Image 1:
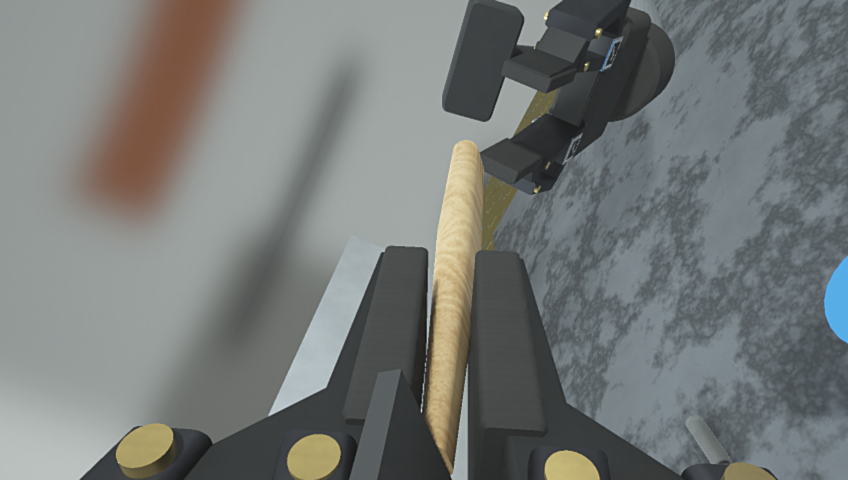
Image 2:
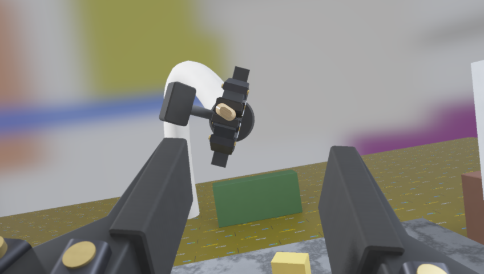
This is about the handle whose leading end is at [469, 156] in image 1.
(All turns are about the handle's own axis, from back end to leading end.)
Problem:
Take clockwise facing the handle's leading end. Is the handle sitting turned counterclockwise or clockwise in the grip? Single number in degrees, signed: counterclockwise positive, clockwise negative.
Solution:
-19
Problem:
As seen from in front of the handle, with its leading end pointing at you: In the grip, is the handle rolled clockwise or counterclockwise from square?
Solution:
clockwise
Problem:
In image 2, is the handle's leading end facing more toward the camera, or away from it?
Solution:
toward
